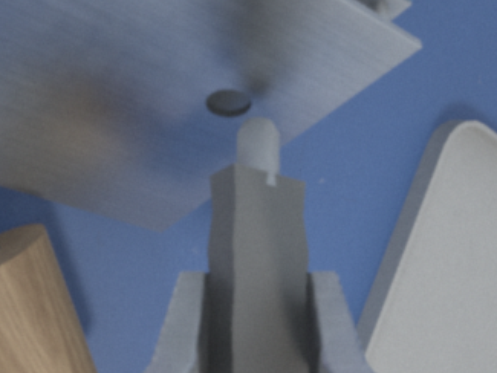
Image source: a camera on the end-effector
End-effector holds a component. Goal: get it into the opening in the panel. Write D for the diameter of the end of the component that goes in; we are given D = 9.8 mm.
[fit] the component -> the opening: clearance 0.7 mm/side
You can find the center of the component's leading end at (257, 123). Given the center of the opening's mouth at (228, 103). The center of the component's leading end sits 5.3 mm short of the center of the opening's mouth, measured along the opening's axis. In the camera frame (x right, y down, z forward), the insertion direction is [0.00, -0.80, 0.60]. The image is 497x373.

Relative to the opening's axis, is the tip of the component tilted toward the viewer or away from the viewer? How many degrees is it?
Toward, 10 degrees
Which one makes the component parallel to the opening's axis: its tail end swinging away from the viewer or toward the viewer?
Toward
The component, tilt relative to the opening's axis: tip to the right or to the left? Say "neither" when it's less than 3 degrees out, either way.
neither
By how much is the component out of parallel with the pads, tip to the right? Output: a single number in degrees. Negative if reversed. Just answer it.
0
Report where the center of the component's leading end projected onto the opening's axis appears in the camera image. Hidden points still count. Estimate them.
(227, 121)
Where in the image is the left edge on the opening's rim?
(205, 103)
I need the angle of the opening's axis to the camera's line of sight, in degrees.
52 degrees
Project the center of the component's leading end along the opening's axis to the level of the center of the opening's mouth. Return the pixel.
(257, 105)
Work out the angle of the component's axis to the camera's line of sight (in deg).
64 degrees
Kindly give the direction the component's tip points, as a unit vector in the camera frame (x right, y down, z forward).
[0.00, -0.89, 0.46]
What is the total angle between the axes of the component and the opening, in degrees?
10 degrees
